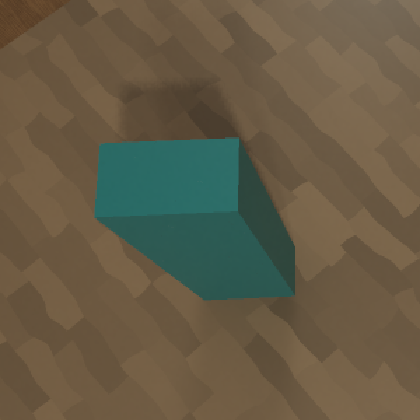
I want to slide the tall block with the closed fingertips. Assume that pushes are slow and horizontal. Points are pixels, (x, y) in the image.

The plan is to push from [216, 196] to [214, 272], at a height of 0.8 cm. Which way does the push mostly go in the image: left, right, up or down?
down

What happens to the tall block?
It slides, and turns counterclockwise by about 45° (seen from above).
